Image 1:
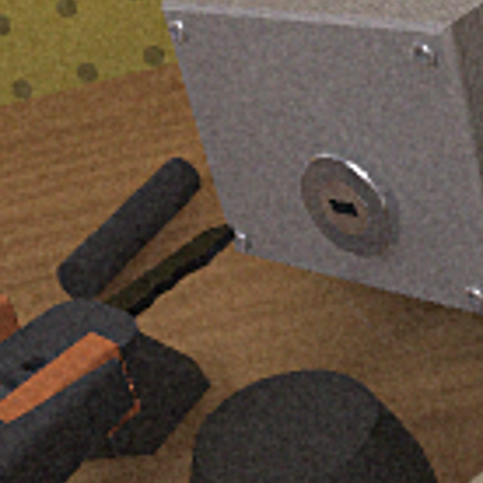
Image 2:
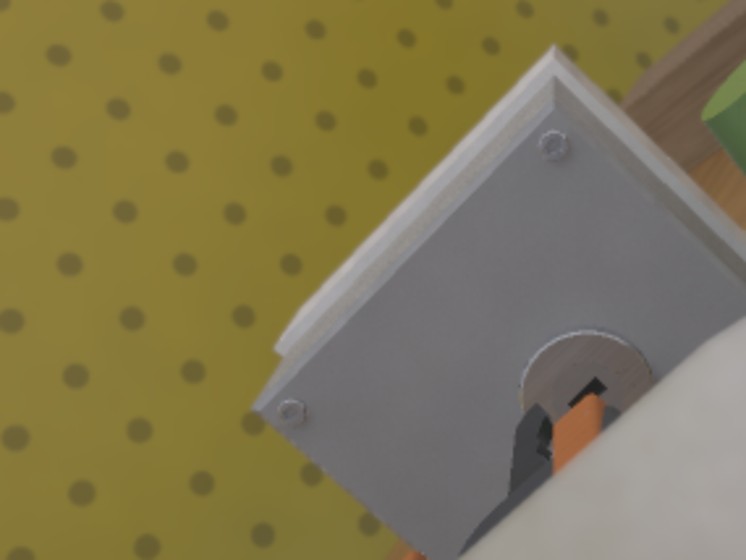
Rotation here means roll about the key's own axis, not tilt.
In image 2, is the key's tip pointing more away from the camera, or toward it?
away
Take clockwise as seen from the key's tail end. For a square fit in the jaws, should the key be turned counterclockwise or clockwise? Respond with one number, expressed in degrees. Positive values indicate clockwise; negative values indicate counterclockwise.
0.0
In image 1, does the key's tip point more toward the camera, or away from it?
away
